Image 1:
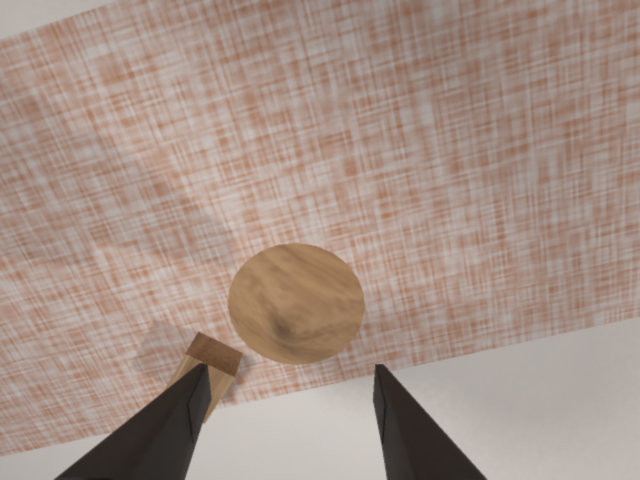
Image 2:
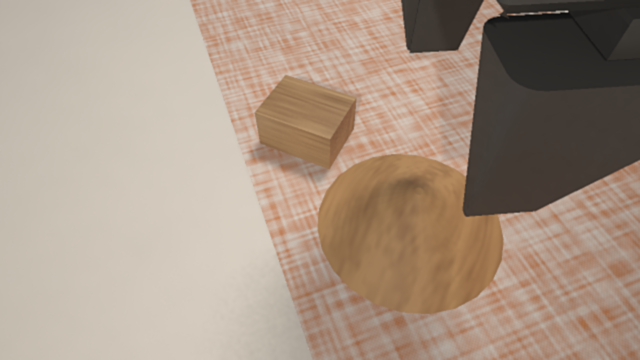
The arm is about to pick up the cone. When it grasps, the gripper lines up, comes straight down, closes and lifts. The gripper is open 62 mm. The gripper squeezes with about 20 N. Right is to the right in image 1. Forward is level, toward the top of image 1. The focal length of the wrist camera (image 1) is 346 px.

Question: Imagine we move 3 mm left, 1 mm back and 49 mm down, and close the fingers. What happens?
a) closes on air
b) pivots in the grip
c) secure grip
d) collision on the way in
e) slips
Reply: e

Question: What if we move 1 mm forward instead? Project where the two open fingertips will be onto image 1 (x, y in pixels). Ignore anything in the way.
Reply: (209, 379) and (373, 379)

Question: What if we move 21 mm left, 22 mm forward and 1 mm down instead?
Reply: (146, 328) and (317, 329)

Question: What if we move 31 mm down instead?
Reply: (229, 335) and (364, 335)

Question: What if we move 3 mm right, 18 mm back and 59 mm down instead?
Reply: (250, 333) and (362, 333)

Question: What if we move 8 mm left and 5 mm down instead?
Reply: (192, 373) and (351, 374)

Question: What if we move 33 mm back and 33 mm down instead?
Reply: (236, 389) and (360, 390)
